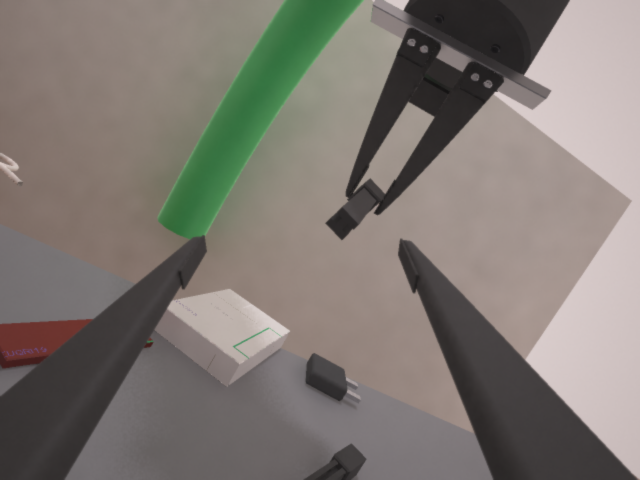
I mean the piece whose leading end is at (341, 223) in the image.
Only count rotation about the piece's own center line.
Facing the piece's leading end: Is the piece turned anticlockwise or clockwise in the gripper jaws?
Clockwise
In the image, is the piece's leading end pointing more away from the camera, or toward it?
Toward
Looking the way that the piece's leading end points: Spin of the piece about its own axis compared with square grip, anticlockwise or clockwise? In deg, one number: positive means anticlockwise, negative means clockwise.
16
